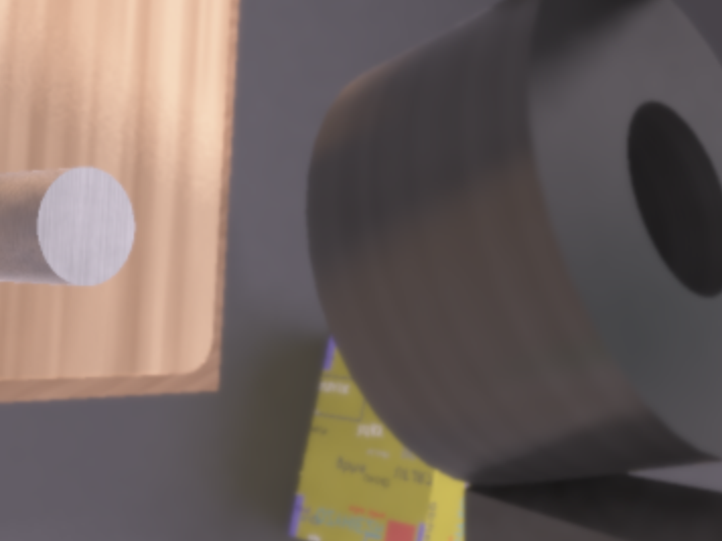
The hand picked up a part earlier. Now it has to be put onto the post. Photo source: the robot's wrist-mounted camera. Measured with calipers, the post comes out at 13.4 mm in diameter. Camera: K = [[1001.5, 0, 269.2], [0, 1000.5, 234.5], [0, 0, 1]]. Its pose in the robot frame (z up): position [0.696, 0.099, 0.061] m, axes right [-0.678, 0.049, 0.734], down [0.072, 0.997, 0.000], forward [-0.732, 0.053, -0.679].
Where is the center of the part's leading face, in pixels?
(460, 266)
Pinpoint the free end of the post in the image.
(88, 226)
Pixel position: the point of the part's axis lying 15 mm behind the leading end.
(627, 214)
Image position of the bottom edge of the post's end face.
(87, 286)
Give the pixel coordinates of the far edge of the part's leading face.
(573, 260)
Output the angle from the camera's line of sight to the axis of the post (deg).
37°
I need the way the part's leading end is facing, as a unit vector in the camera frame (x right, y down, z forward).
[-0.66, 0.27, 0.70]
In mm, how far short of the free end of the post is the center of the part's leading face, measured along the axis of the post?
46.8 mm
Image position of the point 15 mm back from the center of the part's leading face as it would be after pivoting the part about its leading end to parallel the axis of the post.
(641, 270)
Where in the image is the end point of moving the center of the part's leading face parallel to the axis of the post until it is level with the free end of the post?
(104, 257)
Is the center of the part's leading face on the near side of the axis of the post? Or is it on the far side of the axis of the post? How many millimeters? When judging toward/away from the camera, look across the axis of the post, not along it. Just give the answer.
Far side, 2.4 mm
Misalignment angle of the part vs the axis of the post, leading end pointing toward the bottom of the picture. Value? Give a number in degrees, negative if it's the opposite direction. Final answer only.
15
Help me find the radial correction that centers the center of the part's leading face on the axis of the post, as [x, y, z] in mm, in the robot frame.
[2.1, -3.7, 0.0]
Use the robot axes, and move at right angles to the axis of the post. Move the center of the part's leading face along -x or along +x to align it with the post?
+x
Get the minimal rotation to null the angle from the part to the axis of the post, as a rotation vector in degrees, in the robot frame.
[-16, -3, 0]
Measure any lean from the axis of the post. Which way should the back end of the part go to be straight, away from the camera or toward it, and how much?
Away from the camera, 4 degrees.
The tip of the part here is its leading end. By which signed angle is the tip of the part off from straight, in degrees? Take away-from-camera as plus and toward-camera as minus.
+4°
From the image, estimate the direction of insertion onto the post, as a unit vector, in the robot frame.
[0.00, 0.00, -1.00]
